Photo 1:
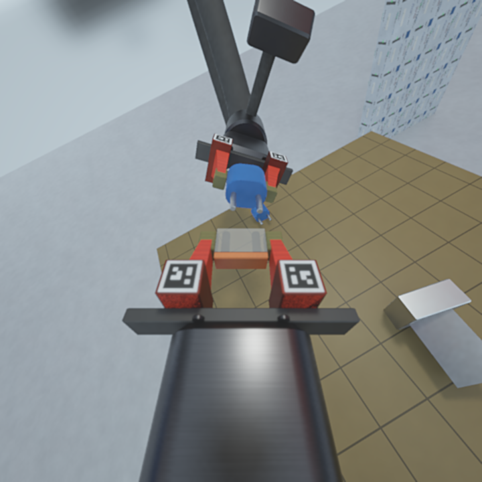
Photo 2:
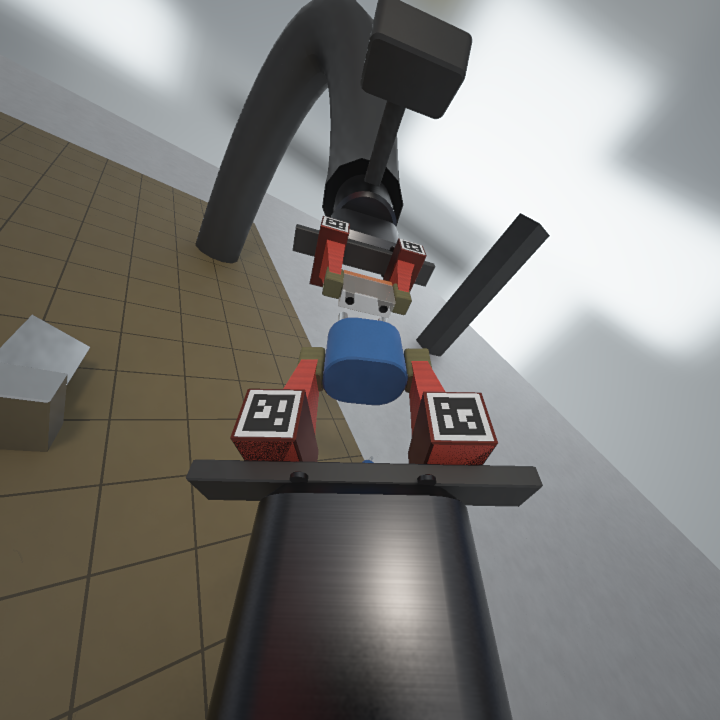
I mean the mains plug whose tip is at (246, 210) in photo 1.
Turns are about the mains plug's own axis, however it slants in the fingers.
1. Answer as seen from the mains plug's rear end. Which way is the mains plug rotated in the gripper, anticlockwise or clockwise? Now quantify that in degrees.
9° clockwise
